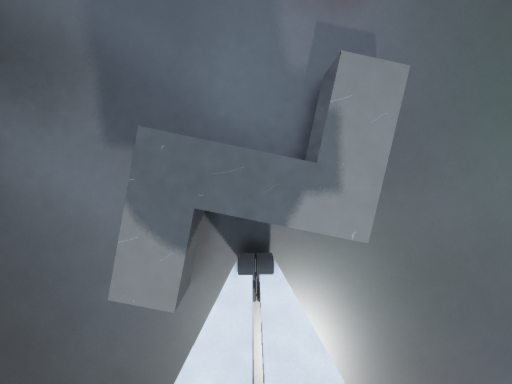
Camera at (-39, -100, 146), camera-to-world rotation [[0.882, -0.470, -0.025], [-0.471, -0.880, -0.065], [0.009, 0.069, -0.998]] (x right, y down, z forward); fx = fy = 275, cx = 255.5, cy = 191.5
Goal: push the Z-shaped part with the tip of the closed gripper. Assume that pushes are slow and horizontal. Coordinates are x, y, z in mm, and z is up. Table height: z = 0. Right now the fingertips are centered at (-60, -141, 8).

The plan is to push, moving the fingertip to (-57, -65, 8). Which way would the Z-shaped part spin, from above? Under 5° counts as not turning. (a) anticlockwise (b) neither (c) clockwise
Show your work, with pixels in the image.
The push goes from (255, 262) to (187, 126).
In the image, it goes mostly up.
The center of mass is at (255, 184).
The push's line passes left of the center of mass.
Pushing up, left of the center of mass, turns it clockwise.
Answer: c
